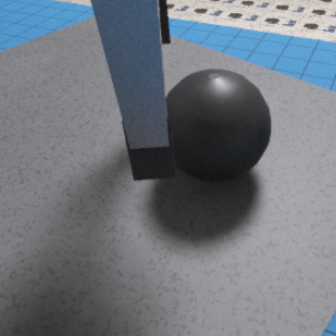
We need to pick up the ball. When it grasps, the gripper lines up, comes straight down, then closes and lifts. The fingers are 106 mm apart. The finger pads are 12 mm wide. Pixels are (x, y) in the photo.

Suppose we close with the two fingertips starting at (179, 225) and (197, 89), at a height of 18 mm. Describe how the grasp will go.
It's held firmly, and lifts cleanly.
